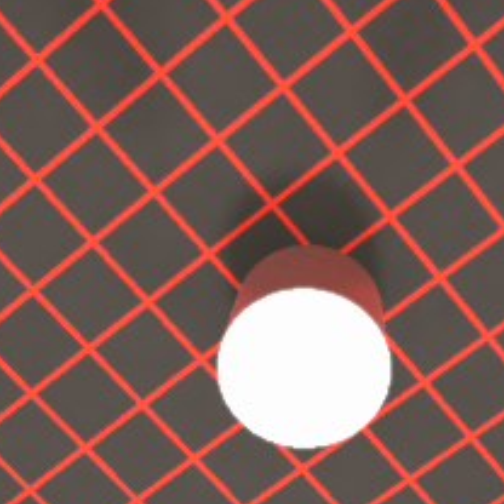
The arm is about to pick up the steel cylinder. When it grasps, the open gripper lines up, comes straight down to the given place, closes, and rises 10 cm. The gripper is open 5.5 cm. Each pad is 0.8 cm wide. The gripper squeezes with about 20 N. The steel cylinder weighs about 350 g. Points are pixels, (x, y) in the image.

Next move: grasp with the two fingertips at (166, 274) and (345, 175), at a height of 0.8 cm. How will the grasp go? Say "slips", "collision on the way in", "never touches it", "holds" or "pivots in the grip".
never touches it
